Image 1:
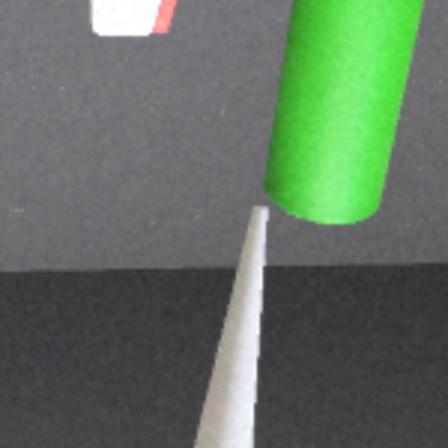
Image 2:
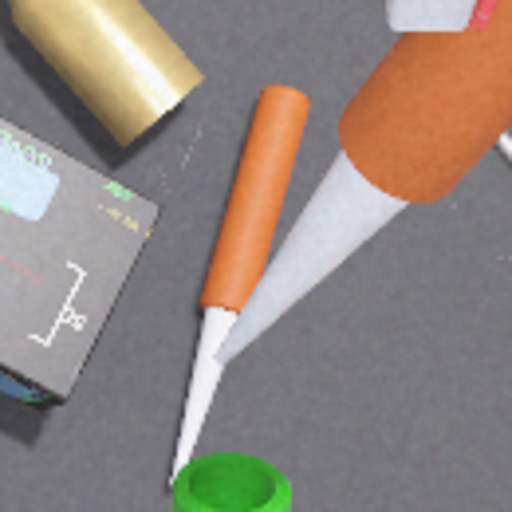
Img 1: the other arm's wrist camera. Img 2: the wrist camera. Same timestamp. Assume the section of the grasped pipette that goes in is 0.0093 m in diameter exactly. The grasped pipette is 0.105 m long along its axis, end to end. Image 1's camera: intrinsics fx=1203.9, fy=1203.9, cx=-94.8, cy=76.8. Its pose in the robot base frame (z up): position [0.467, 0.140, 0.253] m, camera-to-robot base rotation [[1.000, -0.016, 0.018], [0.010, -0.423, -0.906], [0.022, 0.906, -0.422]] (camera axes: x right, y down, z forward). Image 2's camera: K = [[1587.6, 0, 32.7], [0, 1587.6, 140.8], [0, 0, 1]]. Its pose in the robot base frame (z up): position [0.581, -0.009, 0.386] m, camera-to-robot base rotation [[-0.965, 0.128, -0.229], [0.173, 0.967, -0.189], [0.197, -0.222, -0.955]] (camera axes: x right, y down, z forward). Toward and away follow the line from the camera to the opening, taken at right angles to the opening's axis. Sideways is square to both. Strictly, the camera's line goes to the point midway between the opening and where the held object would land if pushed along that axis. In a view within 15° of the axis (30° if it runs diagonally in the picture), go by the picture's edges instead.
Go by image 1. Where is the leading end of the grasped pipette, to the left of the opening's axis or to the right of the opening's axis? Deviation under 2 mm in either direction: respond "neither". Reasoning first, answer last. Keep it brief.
Tip at (260, 206), opening at (320, 193)
Gap along the axis ≈ 9.9 mm
Pushed straight in, it lands at (270, 144)
Its miss has a component of 57.5 px to the left
Scale that way ≈ 8.22 px/mm
Offset = 57.5 / 8.22 = 7.0 mm
Answer: left

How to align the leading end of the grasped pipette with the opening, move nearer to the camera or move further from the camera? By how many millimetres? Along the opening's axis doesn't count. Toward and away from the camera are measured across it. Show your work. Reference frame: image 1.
Image 1: tip at (260, 206), opening at (320, 193)
Image 2: tip at (220, 358), opening at (231, 485)
Let g be the gap along the axis, d the offset away from image 1's camera, and s the offset to the right in image 1
s ≈ -7.0 mm
In image 1 it looks 3.4 mm out along the axis: 0.85 g - 0.53 d - 0.01 s = 3.4
In image 2 it looks 15.0 mm out along the axis: 0.8 g + 0.42 d - 0.42 s = 15.0
Solving: g = 10.0 mm, d = 9.7 mm
Answer: 9.7 mm nearer

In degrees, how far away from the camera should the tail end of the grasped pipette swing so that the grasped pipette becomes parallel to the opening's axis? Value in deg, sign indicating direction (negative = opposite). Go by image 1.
34
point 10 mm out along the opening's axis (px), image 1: (307, 258)
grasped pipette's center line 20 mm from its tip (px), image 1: (237, 353)
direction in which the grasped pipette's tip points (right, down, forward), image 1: [0.17, -0.98, 0.07]
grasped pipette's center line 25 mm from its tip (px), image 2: (310, 252)
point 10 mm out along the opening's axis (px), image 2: (234, 414)
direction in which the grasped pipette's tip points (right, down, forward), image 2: [-0.30, 0.57, 0.76]
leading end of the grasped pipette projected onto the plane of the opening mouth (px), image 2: (218, 426)

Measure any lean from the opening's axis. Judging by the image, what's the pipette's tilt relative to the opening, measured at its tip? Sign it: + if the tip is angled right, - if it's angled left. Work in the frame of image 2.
-22°

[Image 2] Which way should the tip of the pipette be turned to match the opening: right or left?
Right
